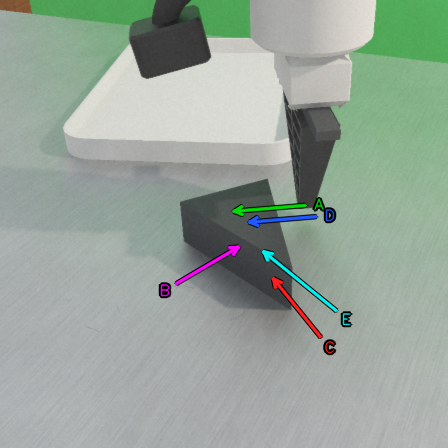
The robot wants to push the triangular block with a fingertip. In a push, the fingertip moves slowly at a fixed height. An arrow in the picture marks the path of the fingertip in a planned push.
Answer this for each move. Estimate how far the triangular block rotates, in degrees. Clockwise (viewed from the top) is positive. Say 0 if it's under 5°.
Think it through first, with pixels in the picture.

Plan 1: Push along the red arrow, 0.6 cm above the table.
Center of mass: [245, 233]
Path: [320, 336] to [273, 278]
The line of the push goes through the center of mass.
That leaves almost no lever to turn it.
Answer: 0
